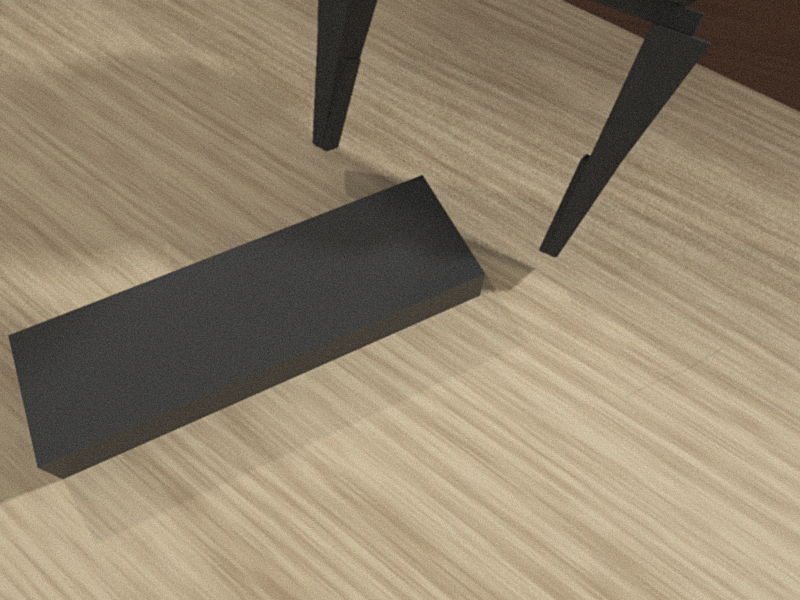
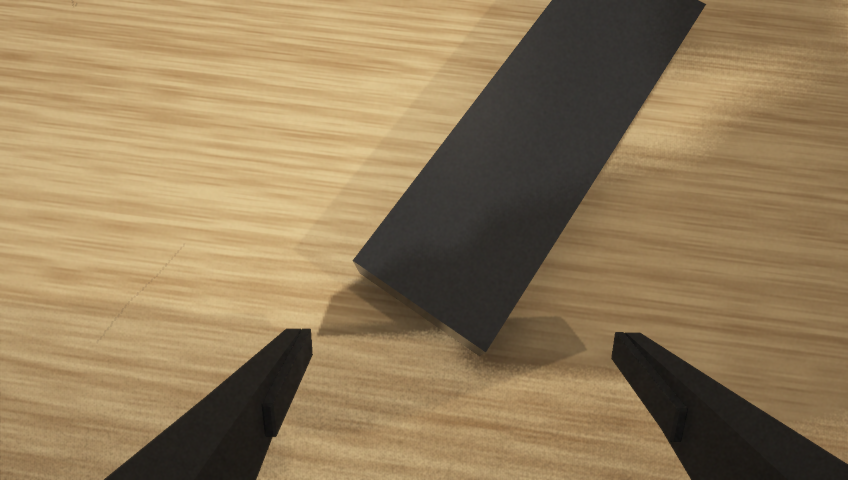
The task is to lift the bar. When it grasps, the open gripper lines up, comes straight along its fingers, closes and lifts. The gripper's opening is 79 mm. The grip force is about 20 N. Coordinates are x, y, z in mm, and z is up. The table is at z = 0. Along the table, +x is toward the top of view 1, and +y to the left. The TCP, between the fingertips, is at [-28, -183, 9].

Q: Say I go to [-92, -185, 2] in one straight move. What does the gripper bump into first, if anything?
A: The bar
